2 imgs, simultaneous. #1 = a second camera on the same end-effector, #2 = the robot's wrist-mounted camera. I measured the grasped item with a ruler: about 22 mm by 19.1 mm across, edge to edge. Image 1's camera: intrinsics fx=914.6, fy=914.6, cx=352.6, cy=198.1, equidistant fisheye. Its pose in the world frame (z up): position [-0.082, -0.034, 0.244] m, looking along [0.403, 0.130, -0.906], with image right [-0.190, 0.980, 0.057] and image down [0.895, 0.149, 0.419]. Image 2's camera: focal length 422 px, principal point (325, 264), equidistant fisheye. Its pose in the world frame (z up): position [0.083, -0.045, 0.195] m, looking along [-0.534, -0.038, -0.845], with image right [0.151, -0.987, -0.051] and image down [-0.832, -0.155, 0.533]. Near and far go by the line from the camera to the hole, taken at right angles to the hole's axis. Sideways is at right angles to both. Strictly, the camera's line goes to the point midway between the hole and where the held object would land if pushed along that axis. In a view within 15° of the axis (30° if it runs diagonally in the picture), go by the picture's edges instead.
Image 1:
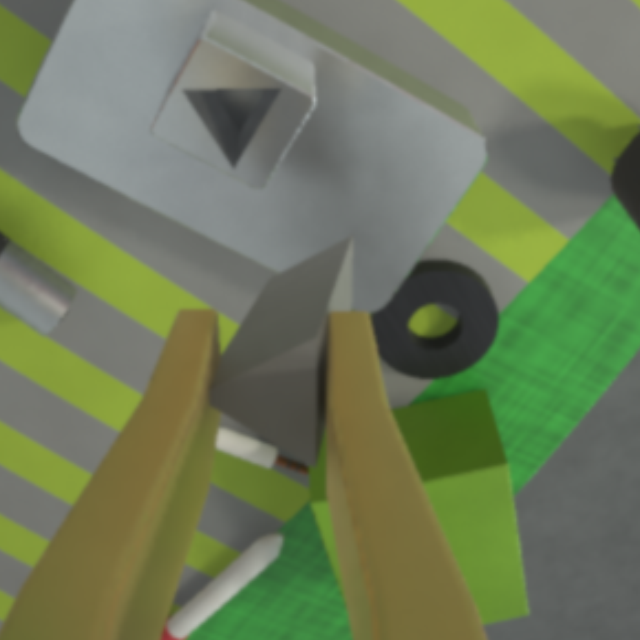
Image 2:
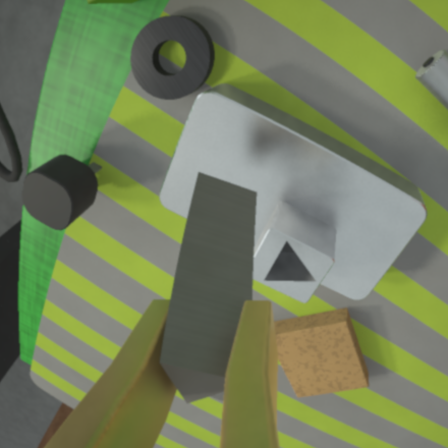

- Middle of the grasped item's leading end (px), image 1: (324, 280)
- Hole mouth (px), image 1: (232, 116)
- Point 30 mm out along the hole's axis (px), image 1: (222, 168)
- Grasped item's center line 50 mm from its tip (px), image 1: (295, 352)
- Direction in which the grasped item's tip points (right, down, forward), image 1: [0.07, -0.17, 0.98]
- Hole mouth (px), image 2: (288, 268)
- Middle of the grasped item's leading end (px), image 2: (221, 195)
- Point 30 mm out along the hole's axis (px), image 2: (278, 314)
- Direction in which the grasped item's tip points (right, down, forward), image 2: [-0.09, -0.73, 0.68]
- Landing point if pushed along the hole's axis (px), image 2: (228, 185)
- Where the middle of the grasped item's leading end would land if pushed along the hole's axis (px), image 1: (323, 260)

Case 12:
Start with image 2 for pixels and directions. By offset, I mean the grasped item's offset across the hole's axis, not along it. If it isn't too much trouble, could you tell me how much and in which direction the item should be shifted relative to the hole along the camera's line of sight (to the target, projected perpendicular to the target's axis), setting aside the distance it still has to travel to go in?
24.5 mm away from the camera

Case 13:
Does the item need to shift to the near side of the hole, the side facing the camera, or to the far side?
far

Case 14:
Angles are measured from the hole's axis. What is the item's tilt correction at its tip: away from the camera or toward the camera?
The tip needs 10° away from the camera.

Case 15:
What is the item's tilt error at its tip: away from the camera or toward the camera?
The tip is off by 10° toward the camera.

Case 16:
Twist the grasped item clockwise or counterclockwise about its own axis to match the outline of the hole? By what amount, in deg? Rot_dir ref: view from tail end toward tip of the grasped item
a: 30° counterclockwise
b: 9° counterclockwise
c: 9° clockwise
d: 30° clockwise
d

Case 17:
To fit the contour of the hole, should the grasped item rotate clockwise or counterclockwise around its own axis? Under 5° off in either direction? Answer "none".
Clockwise

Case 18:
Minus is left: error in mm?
-34.2 mm

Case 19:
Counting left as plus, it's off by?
34.2 mm

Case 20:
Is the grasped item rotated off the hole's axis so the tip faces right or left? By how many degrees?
Left, 13°

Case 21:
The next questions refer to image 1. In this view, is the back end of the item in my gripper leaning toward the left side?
Yes

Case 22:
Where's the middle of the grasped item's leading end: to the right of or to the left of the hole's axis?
Right
